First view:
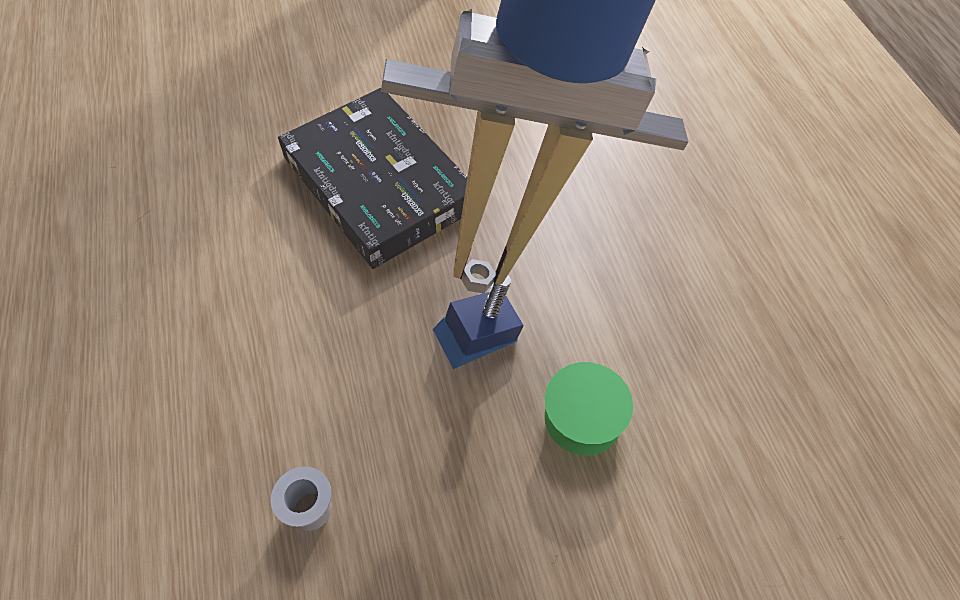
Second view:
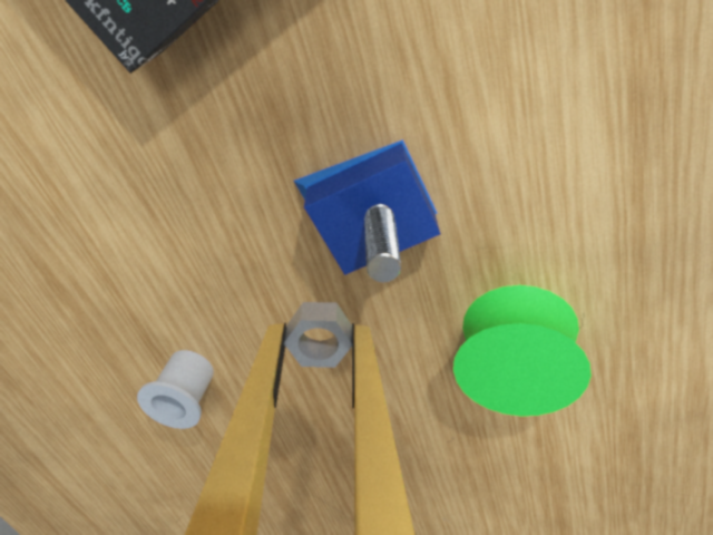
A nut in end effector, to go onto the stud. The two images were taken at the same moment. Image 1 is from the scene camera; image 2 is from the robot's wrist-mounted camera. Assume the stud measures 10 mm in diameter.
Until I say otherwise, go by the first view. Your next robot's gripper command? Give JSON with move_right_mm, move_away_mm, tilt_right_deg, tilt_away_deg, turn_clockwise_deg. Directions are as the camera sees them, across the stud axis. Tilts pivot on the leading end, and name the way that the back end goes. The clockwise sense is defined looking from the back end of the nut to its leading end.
{"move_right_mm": 13.8, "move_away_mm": 17.2, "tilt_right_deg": 0, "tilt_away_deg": 0, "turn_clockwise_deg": 0}
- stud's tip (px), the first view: [503, 279]
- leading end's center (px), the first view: [476, 281]
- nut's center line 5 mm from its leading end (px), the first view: [478, 275]
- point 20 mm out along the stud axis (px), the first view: [512, 257]
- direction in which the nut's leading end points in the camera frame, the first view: [-0.22, 0.60, 0.77]
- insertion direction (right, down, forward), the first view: [-0.22, 0.60, 0.77]
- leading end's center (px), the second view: [319, 325]
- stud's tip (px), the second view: [384, 269]
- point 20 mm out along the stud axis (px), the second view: [387, 310]
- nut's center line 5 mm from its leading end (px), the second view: [319, 336]
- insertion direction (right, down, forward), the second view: [-0.01, -0.52, 0.85]
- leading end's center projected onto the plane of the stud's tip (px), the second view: [321, 304]
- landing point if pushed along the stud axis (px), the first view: [472, 292]
